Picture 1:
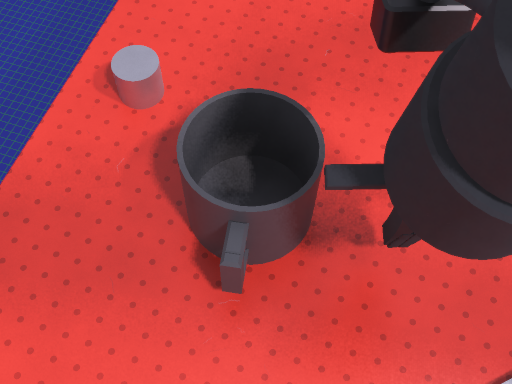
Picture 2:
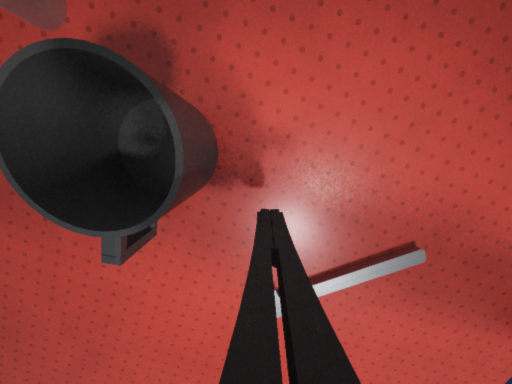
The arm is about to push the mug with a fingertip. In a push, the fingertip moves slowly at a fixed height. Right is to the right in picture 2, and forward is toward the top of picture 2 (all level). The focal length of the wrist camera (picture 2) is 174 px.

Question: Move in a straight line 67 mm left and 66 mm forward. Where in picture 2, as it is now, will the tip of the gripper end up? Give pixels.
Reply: [162, 116]

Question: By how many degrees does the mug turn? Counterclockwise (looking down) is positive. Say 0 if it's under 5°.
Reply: 34

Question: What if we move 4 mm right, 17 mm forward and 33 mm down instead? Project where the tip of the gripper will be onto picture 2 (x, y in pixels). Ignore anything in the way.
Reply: [271, 184]

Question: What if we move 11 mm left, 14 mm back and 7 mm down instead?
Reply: [254, 231]

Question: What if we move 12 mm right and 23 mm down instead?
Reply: [282, 207]

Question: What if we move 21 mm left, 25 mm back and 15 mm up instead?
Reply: [238, 261]

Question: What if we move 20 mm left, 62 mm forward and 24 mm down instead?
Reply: [242, 128]

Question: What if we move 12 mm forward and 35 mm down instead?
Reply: [266, 190]

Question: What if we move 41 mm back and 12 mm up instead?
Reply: [269, 279]
